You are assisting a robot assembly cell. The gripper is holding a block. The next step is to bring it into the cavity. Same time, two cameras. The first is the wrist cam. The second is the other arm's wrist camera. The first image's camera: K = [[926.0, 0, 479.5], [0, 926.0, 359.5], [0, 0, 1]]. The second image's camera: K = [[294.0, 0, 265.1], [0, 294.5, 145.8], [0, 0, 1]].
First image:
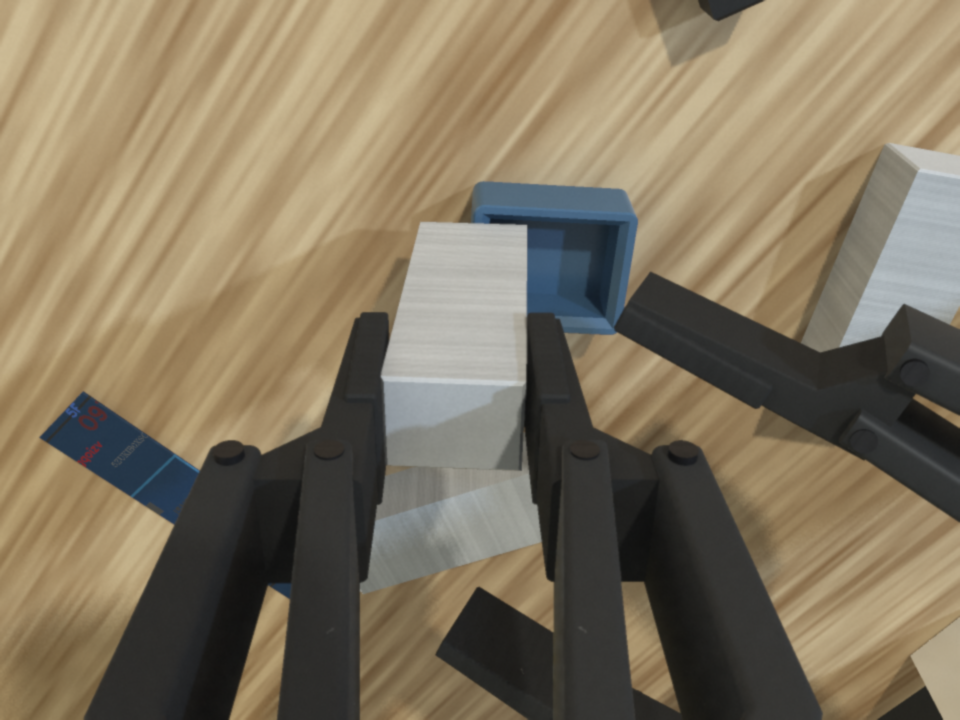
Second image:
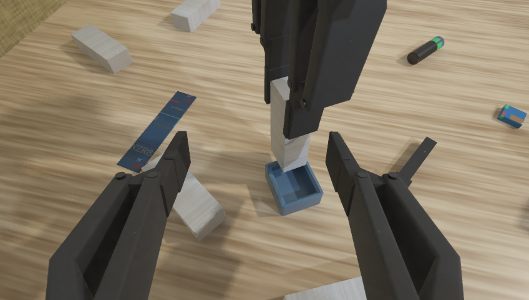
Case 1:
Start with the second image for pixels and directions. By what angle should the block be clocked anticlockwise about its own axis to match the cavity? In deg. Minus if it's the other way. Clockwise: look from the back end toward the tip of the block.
-3
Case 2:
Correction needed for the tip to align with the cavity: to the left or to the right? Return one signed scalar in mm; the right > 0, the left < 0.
6.7
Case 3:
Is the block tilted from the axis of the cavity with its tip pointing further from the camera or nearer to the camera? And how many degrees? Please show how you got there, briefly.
If it were straight, the block would be seen about 34° from end-on
It's seen about 37° from end-on
Its back end leans 37 - 34 = 3° further from the camera, so its tip points nearer to the camera
Final answer: Nearer, 3°
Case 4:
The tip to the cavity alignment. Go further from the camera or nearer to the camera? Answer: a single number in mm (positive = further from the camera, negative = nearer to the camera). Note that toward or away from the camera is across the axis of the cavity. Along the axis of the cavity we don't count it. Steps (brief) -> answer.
The second image: tip at (288, 157), cavity at (293, 178)
The first image: tip at (473, 259), cavity at (550, 273)
Let g be the gap along the axis, d the offset away from the second image's camera, and s the offset to the right in the second image
s ≈ -6.7 mm
In the second image it looks 16.5 mm out along the axis: 0.49 g + 0.87 d + 0.03 s = 16.5
In the first image it looks -7.0 mm out along the axis: 0.45 g - 0.62 d - 0.64 s = -7.0
Solving: g = 0.8 mm, d = 18.8 mm
Final answer: -18.8
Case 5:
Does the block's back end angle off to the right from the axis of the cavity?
No
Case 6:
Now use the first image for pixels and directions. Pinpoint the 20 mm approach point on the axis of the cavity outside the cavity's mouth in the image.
(557, 311)
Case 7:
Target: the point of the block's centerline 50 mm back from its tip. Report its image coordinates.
(460, 364)
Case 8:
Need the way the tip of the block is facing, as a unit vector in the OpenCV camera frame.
[0.05, -0.52, 0.86]
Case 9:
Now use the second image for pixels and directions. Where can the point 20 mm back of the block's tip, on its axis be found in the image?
(289, 141)
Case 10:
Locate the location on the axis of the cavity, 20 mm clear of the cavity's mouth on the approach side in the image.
(295, 165)
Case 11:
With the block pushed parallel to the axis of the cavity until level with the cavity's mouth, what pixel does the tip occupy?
(287, 157)
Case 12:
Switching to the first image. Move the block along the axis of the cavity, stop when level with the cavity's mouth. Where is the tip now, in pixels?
(473, 258)
